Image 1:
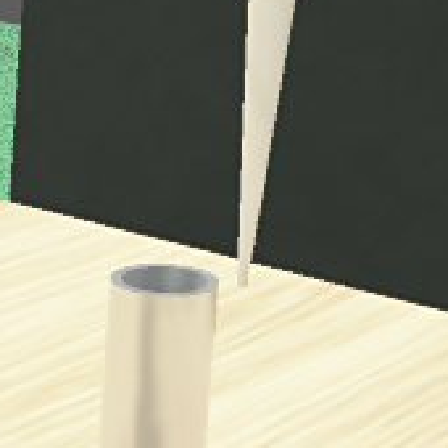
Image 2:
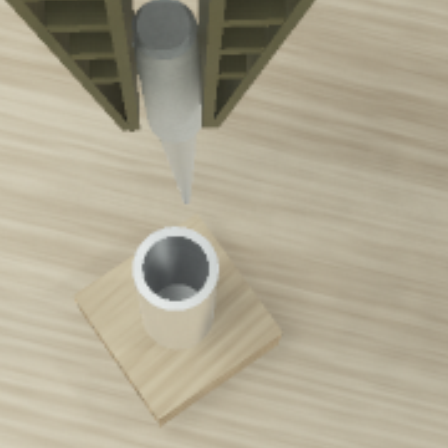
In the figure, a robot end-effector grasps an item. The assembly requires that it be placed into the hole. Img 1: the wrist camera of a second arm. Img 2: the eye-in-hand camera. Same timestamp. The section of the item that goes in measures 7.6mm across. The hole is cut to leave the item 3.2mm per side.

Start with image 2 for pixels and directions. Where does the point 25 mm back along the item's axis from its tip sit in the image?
(181, 162)

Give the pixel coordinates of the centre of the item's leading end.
(186, 200)

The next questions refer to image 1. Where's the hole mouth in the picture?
(164, 279)

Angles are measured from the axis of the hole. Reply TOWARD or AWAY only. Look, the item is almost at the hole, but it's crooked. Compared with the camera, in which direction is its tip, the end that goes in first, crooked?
TOWARD

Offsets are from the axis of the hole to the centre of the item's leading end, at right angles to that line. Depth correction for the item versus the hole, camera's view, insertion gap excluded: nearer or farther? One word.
farther

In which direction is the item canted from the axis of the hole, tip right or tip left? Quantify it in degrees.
1° left

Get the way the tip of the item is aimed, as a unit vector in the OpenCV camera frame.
[-0.11, 0.99, 0.05]

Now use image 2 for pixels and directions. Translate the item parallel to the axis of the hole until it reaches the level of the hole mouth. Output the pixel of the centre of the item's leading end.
(186, 203)

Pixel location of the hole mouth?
(175, 268)

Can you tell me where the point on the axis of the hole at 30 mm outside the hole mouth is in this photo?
(173, 231)

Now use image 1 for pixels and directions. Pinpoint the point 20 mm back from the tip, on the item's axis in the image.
(254, 163)

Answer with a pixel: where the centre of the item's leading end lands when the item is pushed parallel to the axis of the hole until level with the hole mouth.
(241, 296)

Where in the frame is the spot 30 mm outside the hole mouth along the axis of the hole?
(178, 99)

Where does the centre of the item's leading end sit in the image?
(241, 286)
